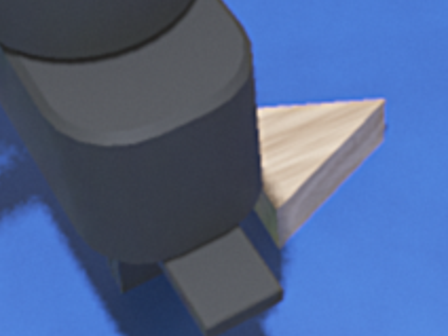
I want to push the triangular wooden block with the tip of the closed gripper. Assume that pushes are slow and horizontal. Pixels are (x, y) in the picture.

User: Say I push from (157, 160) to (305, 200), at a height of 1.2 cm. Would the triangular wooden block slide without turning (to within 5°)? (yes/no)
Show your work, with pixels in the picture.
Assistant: In the picture, it goes mostly right.
The center of mass is at (293, 159).
The push's line passes below the center of mass.
Pushing right, below the center of mass, turns it counterclockwise.
Answer: no
